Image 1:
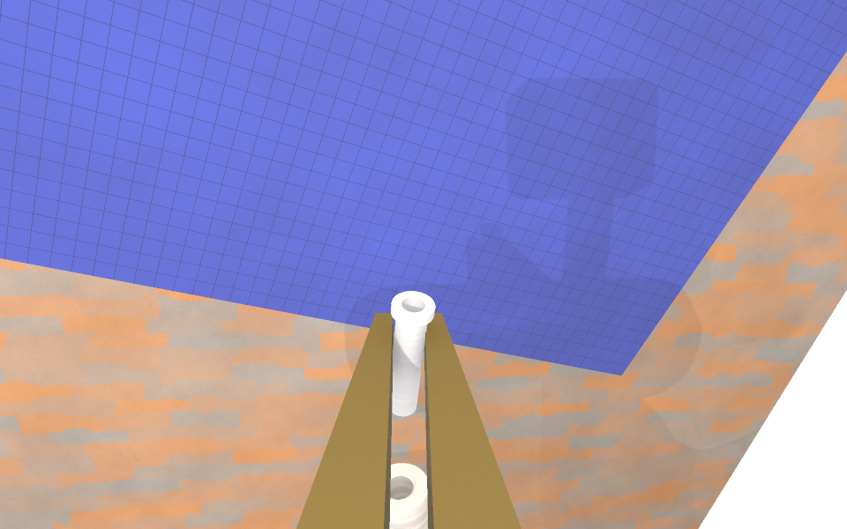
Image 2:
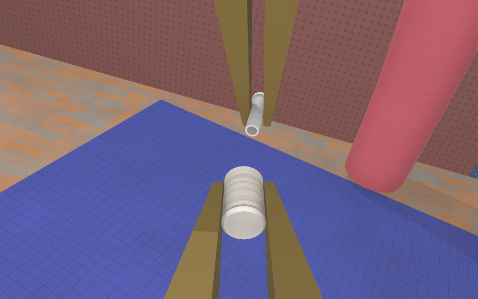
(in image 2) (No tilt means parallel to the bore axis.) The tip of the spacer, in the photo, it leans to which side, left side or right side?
left
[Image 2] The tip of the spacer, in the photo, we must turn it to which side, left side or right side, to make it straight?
right
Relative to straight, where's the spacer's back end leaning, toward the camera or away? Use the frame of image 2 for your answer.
It's leaning toward the camera.
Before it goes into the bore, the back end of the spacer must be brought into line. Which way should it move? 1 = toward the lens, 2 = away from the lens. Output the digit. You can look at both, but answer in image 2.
2
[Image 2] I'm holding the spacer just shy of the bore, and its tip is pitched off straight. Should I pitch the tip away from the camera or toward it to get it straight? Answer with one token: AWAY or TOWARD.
TOWARD
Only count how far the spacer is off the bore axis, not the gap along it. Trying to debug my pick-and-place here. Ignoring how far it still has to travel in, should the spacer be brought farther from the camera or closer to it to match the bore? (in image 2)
Farther
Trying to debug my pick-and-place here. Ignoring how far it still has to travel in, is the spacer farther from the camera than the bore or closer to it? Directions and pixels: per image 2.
Closer
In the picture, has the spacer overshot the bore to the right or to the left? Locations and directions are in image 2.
It has overshot to the right.
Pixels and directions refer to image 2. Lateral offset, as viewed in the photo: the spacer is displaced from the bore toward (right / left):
Right
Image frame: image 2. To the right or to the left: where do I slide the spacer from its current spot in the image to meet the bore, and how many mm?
To the left, 3.9 mm
